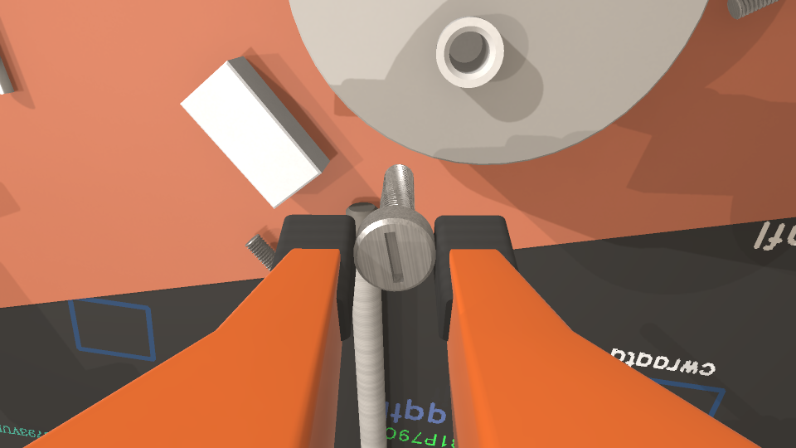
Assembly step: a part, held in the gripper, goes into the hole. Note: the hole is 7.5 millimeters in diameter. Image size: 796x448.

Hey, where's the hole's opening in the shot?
(469, 53)
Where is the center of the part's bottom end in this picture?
(398, 177)
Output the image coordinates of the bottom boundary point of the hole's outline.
(468, 74)
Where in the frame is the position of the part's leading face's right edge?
(413, 177)
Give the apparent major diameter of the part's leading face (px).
29 px
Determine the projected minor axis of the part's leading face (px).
27 px
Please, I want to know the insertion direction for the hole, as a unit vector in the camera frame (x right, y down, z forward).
[0.08, -0.40, 0.91]
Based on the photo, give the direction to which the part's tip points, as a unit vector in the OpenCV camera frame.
[0.02, -0.41, 0.91]
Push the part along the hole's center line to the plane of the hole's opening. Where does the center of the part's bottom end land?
(400, 171)
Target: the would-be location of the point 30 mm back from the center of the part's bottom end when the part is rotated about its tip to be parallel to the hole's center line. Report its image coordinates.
(382, 245)
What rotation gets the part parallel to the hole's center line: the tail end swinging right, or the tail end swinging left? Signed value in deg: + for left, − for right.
3
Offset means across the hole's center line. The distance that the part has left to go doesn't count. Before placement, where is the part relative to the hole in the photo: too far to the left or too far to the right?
It's too far to the left.
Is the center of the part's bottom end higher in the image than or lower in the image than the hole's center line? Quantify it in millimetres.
lower, 23.1 mm
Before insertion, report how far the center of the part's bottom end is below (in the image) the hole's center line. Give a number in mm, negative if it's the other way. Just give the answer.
23.1
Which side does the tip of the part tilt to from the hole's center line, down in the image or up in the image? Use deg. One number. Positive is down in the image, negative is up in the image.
0
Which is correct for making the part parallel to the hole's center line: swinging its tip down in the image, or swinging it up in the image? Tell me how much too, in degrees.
0 degrees
